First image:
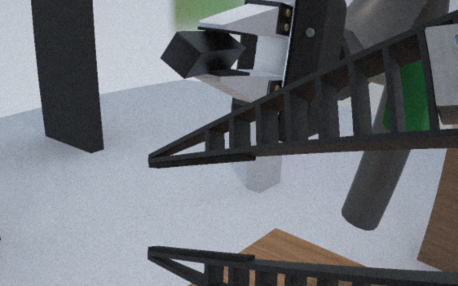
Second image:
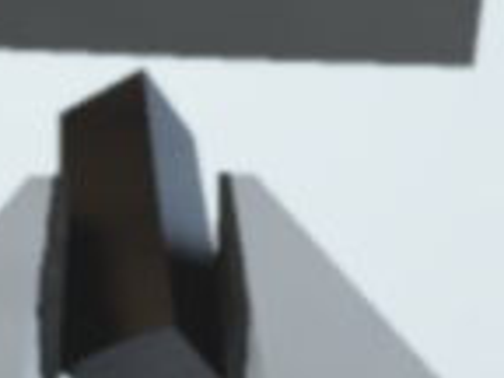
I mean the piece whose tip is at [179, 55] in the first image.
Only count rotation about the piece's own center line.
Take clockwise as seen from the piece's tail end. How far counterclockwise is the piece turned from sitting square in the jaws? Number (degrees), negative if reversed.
31

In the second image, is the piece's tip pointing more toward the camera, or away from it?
away
